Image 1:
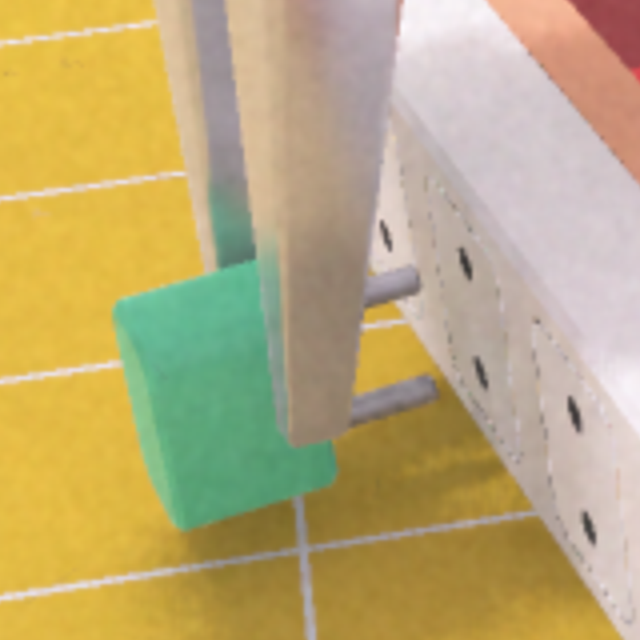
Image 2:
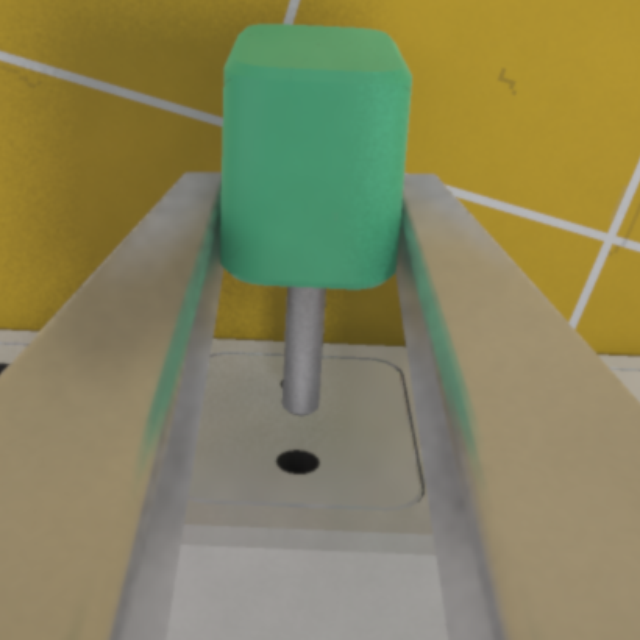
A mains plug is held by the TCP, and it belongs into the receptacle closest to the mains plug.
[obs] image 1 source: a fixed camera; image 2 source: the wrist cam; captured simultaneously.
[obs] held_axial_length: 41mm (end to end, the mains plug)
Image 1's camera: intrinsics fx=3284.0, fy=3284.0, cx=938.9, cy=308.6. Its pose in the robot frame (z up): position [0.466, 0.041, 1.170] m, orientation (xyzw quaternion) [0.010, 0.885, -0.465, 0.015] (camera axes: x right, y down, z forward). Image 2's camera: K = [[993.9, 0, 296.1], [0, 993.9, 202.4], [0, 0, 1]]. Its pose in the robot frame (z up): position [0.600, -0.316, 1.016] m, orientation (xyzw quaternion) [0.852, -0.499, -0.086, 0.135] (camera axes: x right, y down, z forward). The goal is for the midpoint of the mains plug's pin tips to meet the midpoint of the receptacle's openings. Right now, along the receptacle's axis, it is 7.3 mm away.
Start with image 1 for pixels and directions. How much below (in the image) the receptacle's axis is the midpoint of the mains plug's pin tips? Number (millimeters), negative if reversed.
0.0
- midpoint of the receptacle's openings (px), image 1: (473, 318)
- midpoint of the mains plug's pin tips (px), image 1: (425, 333)
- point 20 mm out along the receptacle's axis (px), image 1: (340, 358)
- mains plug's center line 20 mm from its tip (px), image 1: (291, 373)
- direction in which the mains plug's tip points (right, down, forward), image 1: [0.89, -0.28, 0.35]
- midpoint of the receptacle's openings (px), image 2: (298, 420)
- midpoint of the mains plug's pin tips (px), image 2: (301, 370)
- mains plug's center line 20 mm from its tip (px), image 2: (308, 221)
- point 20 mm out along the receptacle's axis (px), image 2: (305, 277)
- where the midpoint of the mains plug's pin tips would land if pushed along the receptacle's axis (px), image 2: (298, 420)
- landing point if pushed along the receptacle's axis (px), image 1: (473, 318)

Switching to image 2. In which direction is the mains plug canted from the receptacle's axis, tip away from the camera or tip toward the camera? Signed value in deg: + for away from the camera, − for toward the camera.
0
